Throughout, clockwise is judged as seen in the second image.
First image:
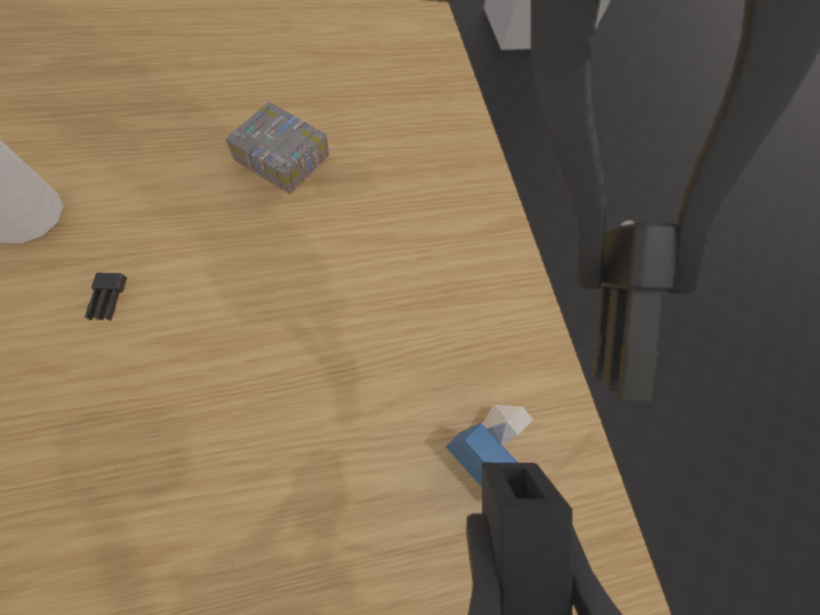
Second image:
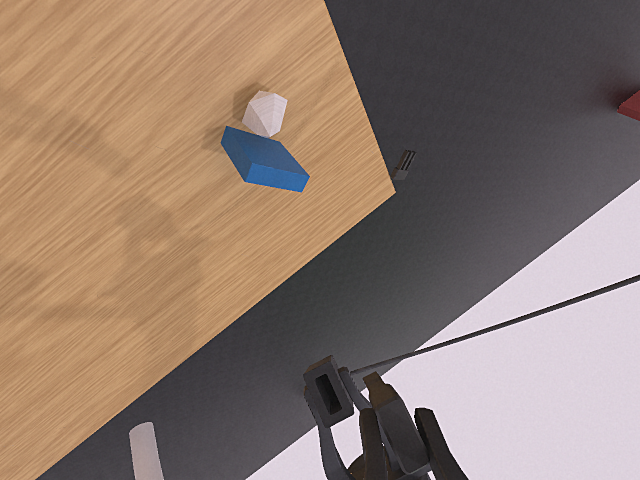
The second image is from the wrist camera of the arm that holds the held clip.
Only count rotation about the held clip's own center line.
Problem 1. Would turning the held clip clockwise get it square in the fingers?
yes

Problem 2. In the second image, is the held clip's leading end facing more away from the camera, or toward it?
away
